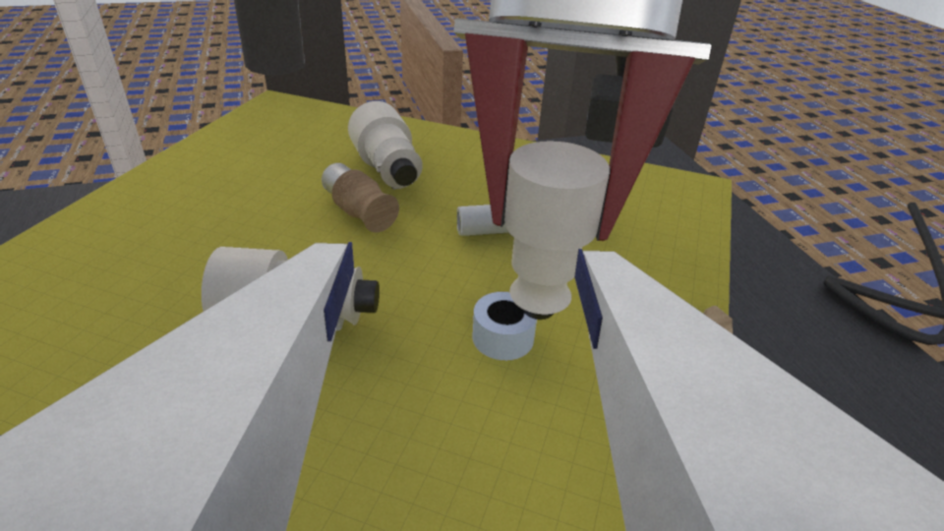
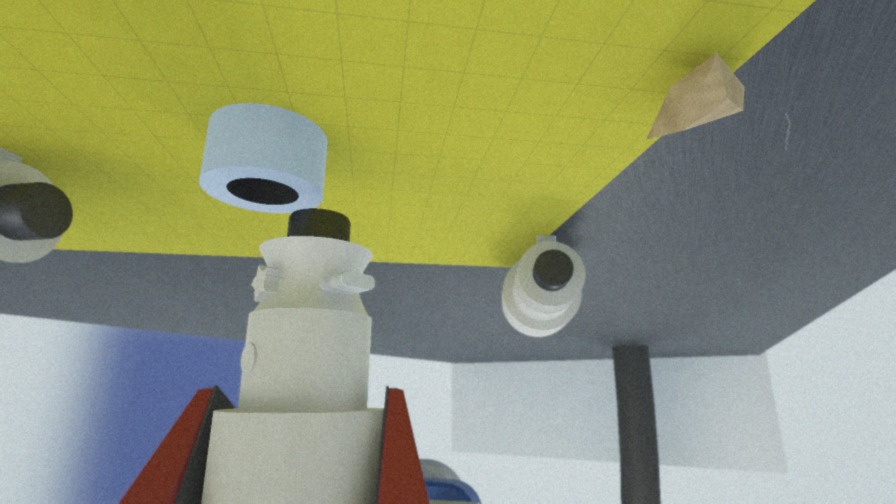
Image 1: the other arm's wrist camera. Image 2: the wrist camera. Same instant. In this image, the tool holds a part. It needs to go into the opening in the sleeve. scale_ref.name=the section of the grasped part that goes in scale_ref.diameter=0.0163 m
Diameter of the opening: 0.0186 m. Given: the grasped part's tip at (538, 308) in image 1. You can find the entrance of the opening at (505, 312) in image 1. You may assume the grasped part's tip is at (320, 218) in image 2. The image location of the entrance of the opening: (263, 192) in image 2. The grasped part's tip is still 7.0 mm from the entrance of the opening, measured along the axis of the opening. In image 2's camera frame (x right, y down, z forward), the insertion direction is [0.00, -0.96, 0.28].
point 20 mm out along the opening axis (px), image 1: (508, 280)
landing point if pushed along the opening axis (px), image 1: (536, 319)
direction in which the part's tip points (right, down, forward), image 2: [0.00, -0.96, 0.28]
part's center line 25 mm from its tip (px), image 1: (544, 267)
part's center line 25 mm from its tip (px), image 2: (312, 310)
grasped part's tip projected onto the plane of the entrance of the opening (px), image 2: (322, 194)
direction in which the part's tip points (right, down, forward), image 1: [-0.04, 0.79, 0.61]
